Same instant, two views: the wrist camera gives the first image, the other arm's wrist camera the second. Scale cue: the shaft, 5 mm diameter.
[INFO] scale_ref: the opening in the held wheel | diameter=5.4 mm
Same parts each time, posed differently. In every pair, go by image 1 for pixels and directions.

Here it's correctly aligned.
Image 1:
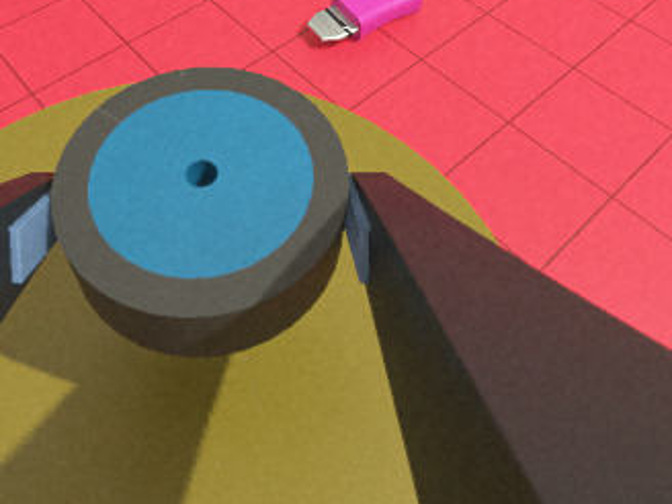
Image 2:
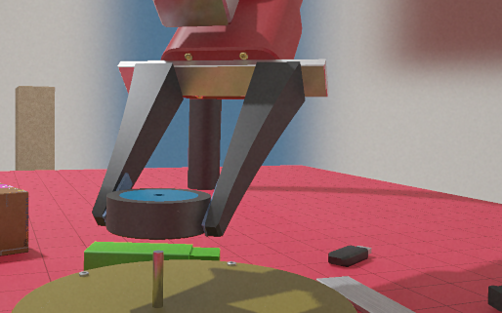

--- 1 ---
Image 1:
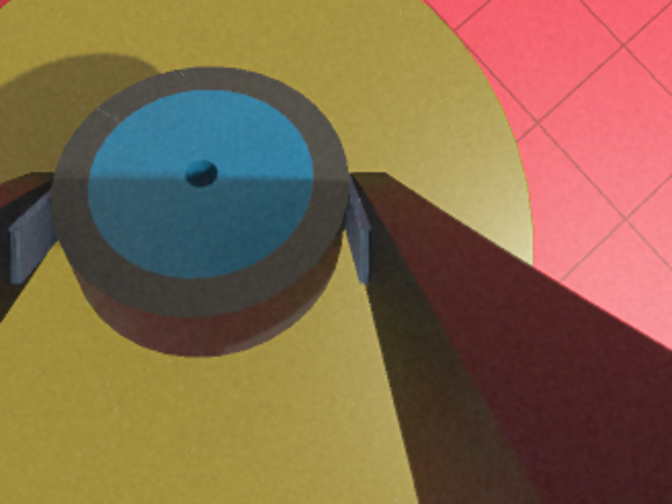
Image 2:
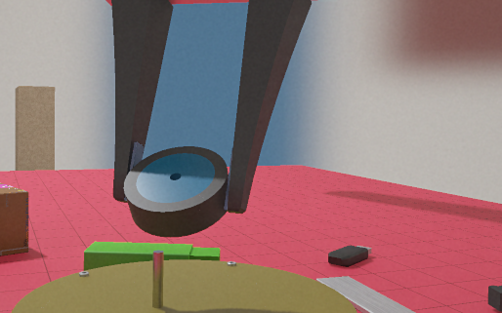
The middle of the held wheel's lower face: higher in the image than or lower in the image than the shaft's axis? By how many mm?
7.8 mm lower

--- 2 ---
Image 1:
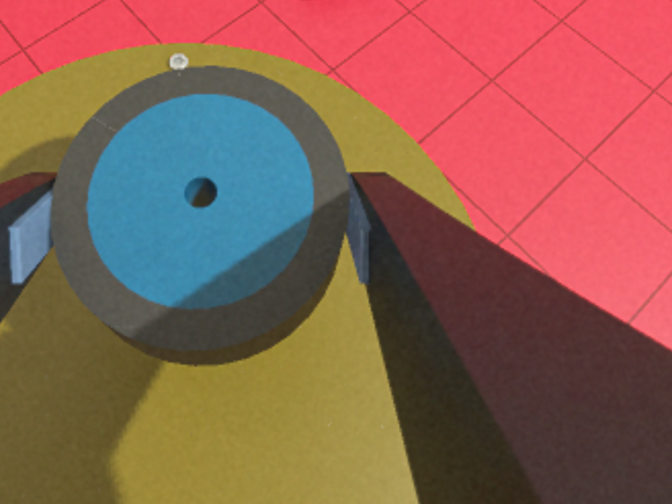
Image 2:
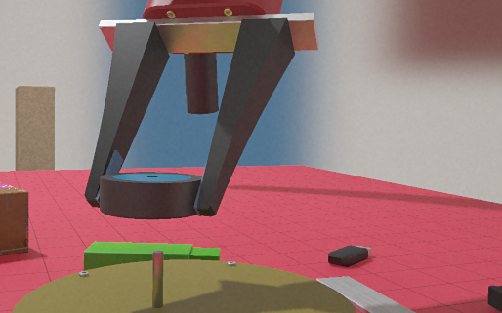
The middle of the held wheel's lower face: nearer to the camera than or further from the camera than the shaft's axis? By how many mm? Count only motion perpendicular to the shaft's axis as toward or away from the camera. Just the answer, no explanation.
1.6 mm nearer

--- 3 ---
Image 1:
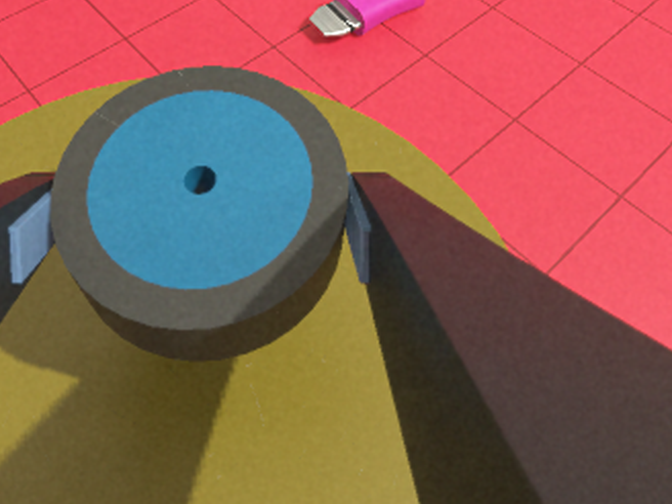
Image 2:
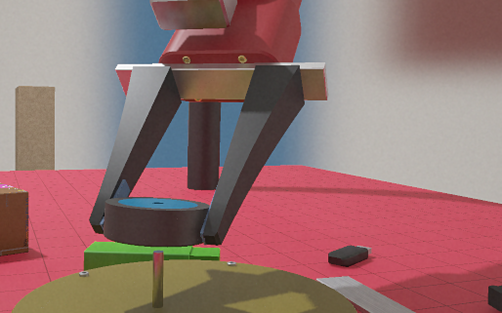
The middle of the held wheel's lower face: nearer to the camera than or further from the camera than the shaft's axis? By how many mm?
3.0 mm further
